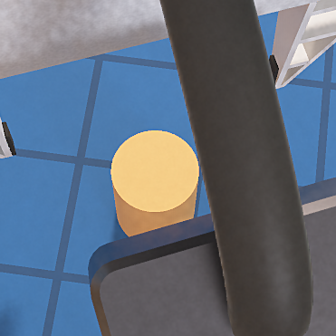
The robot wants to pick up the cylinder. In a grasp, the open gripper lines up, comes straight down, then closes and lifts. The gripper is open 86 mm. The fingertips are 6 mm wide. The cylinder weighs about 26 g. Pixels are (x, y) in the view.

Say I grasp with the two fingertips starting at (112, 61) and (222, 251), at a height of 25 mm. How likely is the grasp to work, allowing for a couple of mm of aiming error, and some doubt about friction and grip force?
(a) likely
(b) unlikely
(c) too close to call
b
